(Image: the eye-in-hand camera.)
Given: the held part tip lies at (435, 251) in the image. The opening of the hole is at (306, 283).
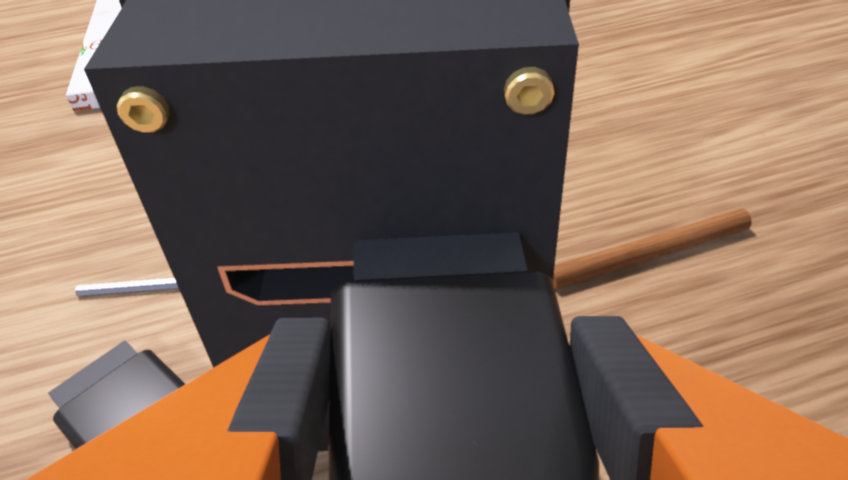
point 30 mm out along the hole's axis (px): (280, 464)
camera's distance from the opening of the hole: 11.2 cm
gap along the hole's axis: 1.0 mm
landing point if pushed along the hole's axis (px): (435, 246)
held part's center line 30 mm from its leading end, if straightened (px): (440, 437)
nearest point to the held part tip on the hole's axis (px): (306, 288)

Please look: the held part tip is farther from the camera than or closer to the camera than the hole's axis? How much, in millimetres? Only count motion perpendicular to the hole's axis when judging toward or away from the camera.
closer, 9.6 mm

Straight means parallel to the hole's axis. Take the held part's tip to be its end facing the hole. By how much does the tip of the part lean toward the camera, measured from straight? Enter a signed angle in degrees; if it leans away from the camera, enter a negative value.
3°

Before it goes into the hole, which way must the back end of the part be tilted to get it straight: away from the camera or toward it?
The back end must be tilted 3° toward the camera.

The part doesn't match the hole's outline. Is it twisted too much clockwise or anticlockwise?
clockwise

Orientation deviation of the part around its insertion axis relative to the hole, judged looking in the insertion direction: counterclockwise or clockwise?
clockwise

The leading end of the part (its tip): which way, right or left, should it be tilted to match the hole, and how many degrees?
Right, 4°

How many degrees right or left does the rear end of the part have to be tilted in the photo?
4° left.
